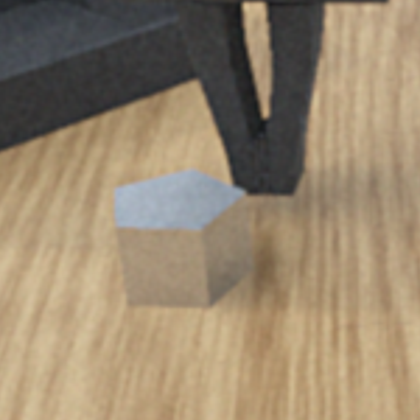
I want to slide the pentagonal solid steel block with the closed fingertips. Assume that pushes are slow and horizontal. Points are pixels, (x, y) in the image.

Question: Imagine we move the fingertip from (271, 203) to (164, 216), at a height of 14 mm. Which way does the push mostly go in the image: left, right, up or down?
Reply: left

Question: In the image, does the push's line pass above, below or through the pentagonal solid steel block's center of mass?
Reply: Above it

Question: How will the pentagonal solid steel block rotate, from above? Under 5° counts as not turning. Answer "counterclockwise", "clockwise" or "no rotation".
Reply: counterclockwise
